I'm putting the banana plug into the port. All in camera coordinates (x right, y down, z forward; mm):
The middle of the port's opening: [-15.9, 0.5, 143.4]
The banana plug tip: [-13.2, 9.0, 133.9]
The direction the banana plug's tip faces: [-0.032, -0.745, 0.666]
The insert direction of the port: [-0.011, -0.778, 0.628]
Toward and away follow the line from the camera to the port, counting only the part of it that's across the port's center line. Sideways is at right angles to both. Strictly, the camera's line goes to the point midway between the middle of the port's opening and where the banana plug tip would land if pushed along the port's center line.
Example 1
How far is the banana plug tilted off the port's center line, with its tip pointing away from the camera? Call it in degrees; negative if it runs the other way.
3
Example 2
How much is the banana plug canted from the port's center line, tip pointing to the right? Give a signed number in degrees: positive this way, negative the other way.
-1
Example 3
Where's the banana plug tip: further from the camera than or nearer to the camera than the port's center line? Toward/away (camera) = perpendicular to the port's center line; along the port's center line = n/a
Nearer
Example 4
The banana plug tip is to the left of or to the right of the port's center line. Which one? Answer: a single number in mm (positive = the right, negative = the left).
2.2
